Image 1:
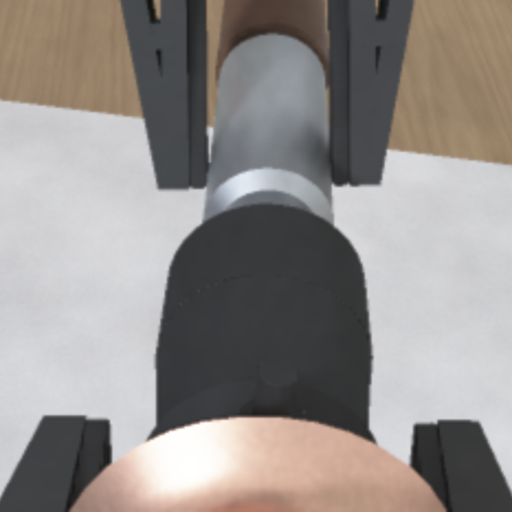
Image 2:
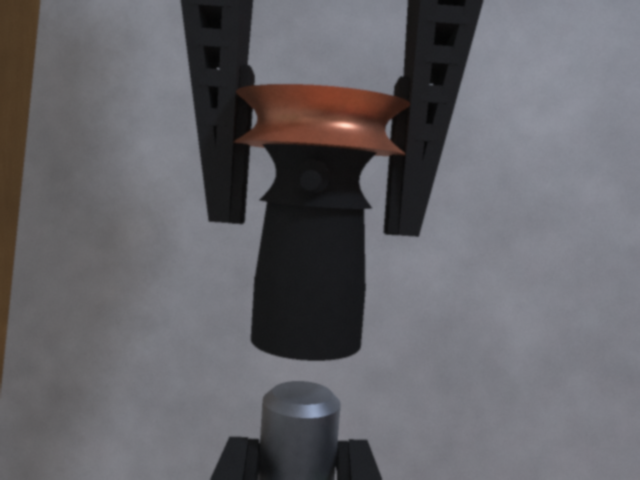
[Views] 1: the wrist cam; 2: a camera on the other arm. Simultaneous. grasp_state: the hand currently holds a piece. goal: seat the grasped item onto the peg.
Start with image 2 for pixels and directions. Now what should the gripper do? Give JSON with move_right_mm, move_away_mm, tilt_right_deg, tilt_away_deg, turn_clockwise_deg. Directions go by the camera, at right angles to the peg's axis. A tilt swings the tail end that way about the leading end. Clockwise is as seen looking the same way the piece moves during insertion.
{"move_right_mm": 0.0, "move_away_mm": 0.0, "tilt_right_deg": 0, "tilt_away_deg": 0, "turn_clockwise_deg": 0}
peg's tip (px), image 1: [268, 233]
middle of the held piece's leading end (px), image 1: [266, 287]
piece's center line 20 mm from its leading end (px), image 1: [263, 401]
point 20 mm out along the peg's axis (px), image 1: [265, 332]
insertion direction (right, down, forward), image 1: [-0.03, -0.38, 0.92]
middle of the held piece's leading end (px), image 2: [305, 342]
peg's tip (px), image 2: [302, 392]
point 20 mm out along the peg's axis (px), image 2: [308, 304]
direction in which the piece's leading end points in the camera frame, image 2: [-0.07, 0.99, 0.11]
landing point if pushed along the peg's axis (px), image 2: [302, 392]
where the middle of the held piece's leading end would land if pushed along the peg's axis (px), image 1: [268, 233]

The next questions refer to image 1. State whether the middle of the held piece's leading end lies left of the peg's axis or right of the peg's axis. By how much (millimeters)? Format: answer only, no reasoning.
0.0 mm
